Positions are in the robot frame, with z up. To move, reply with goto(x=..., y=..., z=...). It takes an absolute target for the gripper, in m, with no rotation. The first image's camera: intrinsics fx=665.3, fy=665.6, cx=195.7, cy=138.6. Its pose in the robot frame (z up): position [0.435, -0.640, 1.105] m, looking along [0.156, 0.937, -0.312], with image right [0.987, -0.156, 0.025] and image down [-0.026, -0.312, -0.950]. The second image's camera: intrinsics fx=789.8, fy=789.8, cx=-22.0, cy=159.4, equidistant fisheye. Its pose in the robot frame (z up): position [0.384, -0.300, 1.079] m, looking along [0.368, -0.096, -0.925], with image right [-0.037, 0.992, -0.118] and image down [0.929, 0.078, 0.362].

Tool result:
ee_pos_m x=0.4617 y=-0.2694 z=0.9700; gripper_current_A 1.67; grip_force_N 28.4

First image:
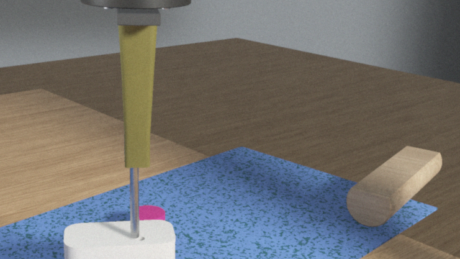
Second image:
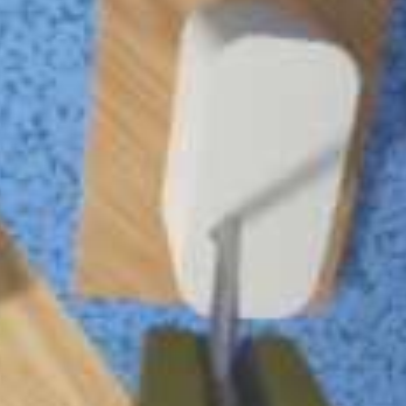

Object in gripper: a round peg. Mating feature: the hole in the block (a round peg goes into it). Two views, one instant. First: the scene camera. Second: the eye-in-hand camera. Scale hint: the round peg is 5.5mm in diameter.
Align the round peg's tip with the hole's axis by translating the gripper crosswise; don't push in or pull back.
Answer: goto(x=0.4649, y=-0.2704, z=0.9700)

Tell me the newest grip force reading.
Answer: 28.4 N
